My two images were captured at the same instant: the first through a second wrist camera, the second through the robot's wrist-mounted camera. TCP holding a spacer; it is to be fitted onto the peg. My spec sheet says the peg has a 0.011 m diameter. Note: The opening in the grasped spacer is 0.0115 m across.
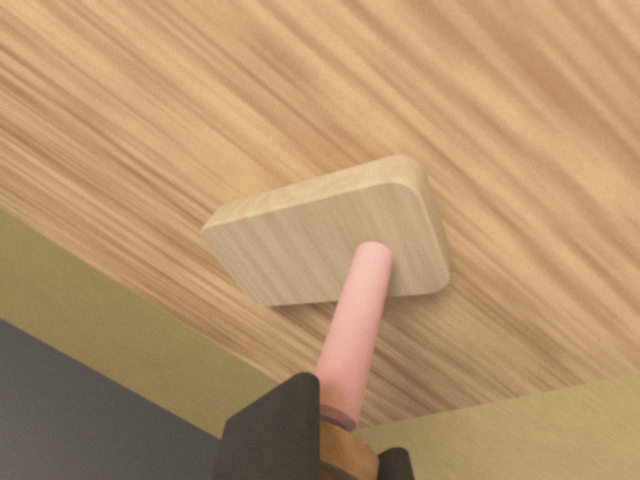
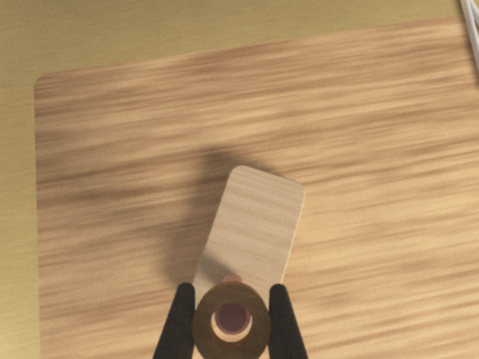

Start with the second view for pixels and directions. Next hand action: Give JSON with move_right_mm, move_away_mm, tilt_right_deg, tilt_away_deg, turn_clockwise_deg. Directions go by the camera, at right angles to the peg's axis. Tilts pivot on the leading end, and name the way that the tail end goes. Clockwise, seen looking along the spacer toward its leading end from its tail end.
{"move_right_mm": 0.2, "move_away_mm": 0.1, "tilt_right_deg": 0, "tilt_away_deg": 0, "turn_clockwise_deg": 0}
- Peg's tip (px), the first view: [326, 424]
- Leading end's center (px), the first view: [322, 442]
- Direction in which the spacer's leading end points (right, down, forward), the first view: [0.30, -0.64, 0.70]
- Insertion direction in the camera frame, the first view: [0.30, -0.64, 0.70]
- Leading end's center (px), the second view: [231, 319]
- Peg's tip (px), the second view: [232, 316]
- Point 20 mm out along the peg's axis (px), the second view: [232, 344]
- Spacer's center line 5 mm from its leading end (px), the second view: [231, 325]
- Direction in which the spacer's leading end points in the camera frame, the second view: [-0.02, 0.21, 0.98]
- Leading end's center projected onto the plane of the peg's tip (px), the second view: [231, 316]
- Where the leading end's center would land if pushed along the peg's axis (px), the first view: [327, 425]
